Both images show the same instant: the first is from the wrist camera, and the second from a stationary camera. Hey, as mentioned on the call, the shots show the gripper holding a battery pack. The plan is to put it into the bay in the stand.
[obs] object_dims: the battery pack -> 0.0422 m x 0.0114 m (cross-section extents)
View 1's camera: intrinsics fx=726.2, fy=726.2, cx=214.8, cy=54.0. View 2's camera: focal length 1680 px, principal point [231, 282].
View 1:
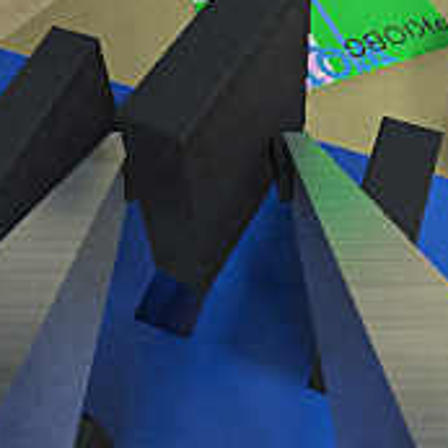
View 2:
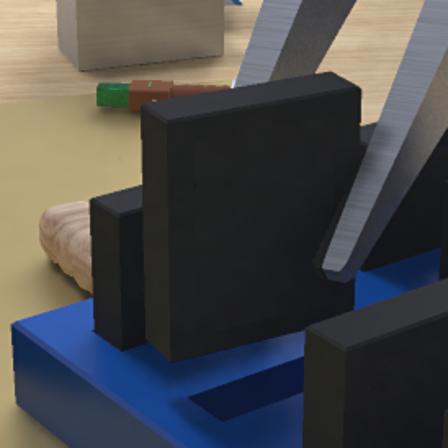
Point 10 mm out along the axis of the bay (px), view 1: [199, 213]
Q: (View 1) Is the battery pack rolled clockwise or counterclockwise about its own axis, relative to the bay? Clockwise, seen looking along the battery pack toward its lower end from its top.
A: Clockwise
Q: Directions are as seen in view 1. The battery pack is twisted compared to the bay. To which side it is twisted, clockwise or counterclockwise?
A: Clockwise
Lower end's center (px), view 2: [251, 330]
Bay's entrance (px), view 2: [289, 378]
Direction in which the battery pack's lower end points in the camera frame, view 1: [0.06, 0.67, 0.74]
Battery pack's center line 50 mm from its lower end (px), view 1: [222, 32]
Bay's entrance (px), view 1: [202, 236]
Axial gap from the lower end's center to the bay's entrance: 10.6 mm
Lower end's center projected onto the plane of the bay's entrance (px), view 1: [236, 223]
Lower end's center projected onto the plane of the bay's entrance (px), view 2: [250, 375]
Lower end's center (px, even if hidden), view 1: [234, 198]
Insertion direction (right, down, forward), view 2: [0.00, 0.90, 0.43]
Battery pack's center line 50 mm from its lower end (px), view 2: [252, 98]
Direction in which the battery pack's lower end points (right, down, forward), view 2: [0.00, 0.90, 0.43]
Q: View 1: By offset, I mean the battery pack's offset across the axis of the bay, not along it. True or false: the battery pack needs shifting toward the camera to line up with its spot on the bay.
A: True
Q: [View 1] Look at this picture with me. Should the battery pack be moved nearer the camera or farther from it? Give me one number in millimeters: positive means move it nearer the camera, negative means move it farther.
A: +2.3 mm
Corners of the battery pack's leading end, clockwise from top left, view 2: [149, 341], [324, 299], [350, 319], [172, 363]
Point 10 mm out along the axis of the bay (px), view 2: [290, 335]
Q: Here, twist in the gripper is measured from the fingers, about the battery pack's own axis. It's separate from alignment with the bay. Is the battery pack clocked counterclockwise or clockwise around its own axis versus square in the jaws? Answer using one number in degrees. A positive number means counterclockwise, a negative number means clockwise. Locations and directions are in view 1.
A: -30.6
